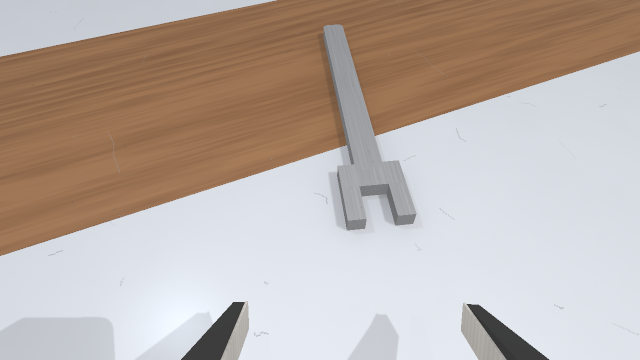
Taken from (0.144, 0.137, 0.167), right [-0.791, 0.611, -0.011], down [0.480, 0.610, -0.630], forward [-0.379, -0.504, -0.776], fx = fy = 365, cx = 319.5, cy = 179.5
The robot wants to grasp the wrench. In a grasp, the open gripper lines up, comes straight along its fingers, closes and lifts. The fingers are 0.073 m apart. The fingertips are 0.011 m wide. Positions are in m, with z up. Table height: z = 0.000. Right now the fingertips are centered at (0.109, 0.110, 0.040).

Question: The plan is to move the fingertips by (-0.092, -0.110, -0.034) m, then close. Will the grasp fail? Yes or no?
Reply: No

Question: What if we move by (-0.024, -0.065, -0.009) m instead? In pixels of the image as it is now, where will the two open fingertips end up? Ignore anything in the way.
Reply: (225, 183) and (378, 183)

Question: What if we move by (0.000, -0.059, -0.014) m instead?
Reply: (187, 222) and (348, 223)

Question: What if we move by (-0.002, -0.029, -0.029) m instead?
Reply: (231, 282) and (394, 284)

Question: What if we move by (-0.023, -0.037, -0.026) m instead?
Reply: (259, 241) and (413, 242)

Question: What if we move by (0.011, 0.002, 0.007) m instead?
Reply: (217, 333) and (449, 336)

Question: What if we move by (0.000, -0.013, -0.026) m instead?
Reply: (242, 310) and (417, 312)
